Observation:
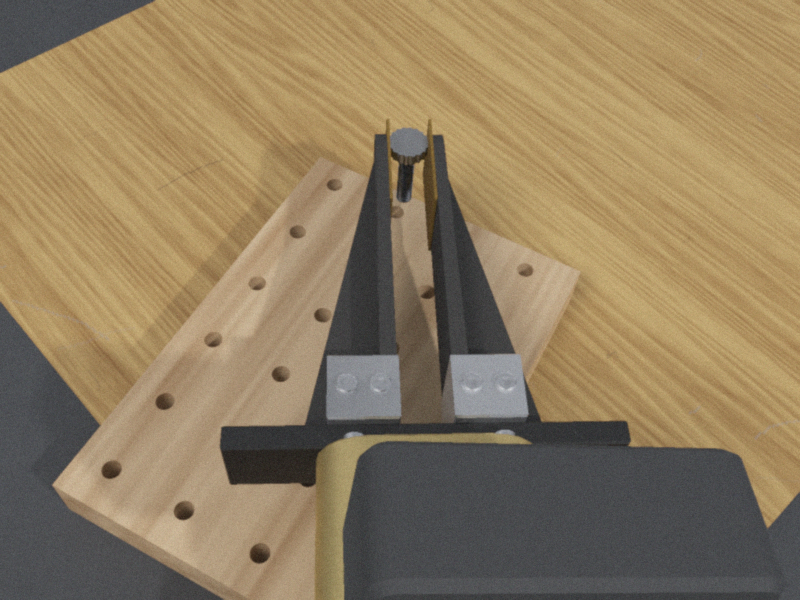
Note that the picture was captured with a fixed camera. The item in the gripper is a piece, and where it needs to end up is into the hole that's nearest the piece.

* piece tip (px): [403, 197]
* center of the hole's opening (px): [395, 212]
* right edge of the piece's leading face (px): [411, 198]
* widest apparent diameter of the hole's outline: 16 px
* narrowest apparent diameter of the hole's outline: 12 px
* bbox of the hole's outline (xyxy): [387, 206, 404, 218]
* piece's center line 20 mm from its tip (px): [407, 153]
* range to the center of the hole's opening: 28.9 cm
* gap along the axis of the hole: 9.0 mm
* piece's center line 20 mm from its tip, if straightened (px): [407, 153]
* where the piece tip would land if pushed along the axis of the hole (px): [402, 215]
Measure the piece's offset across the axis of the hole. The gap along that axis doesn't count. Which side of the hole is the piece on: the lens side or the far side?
the lens side
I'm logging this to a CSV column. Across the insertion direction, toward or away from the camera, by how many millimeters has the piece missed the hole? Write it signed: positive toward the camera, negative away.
1.2
